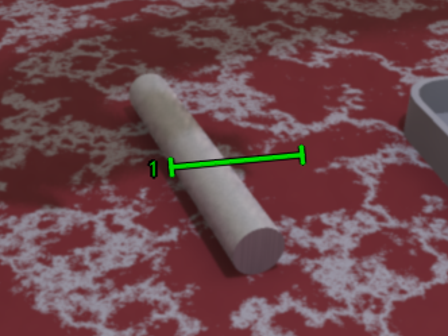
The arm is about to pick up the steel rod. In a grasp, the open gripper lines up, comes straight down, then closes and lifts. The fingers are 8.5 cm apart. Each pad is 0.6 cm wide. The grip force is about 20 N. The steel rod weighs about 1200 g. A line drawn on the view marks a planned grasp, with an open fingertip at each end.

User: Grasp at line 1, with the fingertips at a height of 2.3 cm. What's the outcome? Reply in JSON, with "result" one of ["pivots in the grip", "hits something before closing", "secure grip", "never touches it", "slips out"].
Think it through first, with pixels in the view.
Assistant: Open fingertips: (171, 167) and (302, 154)
Way in: clear.
The fingers overlap it by 0.8 cm from their tips.
They meet a corner or a slope.
That's too steep for friction to hold.
Answer: {"result": "slips out"}
